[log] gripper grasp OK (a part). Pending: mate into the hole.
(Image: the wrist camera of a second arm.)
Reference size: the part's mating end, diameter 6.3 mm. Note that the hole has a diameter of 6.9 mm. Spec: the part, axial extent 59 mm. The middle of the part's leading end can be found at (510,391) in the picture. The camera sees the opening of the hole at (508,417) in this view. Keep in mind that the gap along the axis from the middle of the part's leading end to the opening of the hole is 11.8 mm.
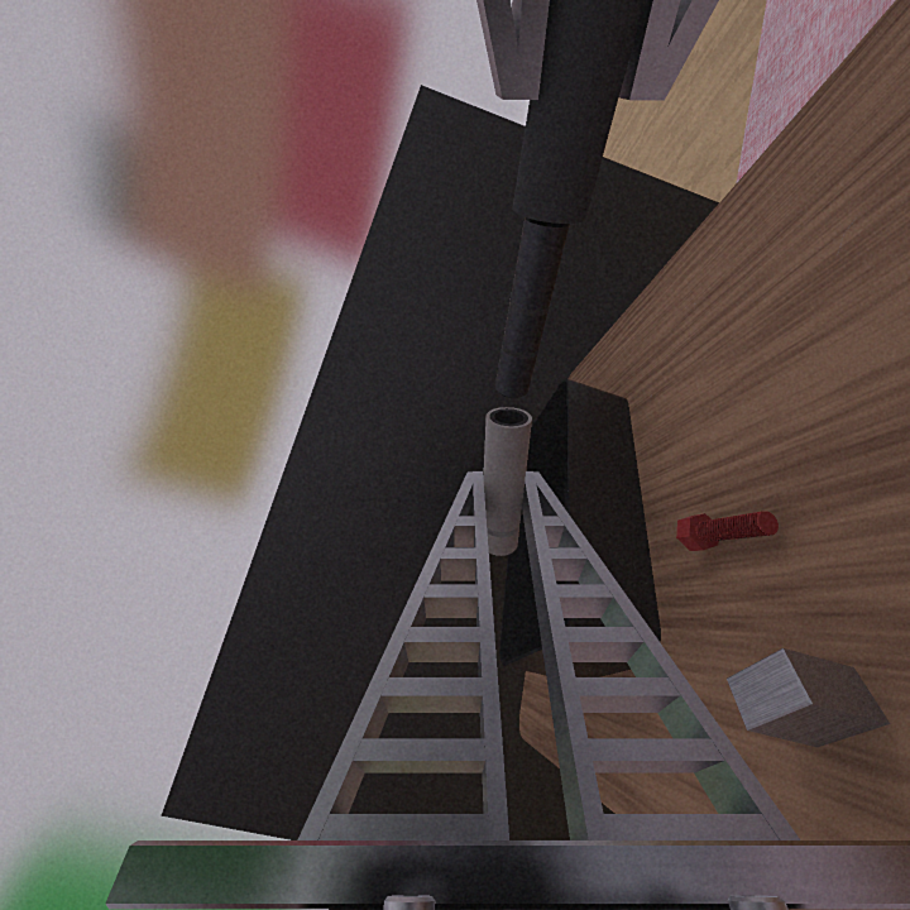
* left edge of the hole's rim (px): (494,416)
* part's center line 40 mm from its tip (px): (568,119)
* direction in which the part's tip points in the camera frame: [-0.08, 0.72, 0.69]
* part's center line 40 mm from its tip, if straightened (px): (532,120)
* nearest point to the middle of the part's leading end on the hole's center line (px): (512,368)
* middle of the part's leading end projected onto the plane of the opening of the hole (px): (506,445)

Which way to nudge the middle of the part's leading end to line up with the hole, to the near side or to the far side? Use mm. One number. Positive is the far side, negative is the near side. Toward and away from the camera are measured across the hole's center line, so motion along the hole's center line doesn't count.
+13

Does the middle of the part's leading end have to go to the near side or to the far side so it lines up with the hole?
far side

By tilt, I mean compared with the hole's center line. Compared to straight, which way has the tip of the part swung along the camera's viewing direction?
Away from the camera

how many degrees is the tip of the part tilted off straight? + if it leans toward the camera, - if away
-11°

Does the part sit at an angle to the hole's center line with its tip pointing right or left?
left

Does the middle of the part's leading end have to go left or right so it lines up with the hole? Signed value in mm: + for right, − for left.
0
